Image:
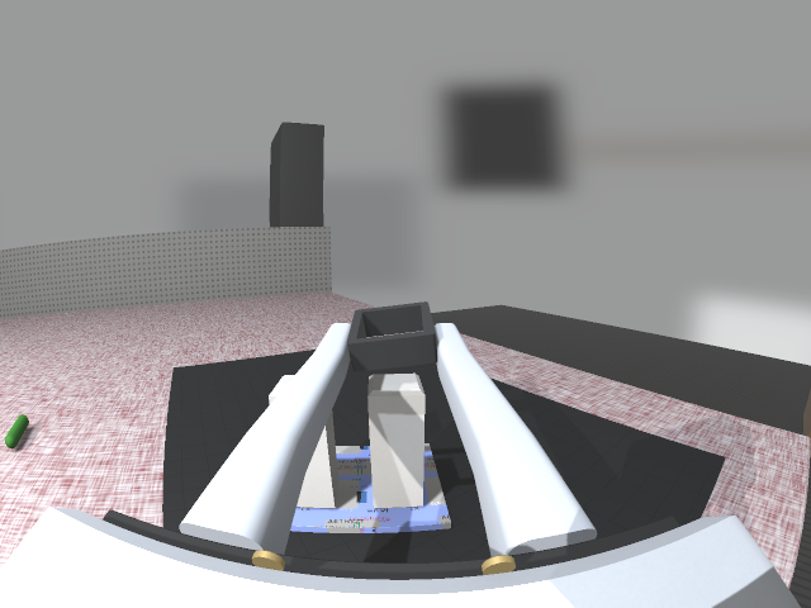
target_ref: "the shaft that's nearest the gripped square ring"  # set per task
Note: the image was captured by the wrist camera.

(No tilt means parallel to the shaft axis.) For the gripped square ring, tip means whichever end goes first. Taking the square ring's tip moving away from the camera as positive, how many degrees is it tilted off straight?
13°
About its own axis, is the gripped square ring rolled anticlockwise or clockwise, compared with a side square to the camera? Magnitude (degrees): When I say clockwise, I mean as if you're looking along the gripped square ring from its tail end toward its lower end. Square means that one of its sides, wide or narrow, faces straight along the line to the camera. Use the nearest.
4° clockwise
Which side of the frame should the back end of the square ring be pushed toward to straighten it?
Right
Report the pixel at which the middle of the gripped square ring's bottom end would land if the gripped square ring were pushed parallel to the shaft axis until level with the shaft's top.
[395, 385]
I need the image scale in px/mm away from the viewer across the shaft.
0.8
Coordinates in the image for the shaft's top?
[395, 381]
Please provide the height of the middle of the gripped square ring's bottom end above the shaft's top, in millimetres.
16.7
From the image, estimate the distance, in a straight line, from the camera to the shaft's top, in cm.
15.7 cm
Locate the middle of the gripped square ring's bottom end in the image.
[394, 347]
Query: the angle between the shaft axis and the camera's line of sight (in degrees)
69
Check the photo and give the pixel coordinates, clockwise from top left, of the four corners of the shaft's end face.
[372, 374], [414, 373], [419, 388], [372, 390]
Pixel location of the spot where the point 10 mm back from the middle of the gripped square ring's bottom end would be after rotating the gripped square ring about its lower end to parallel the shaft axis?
[394, 323]
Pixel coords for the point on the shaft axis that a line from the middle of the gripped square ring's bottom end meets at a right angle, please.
[394, 344]
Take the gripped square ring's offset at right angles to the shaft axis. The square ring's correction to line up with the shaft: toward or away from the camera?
Away
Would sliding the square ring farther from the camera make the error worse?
No
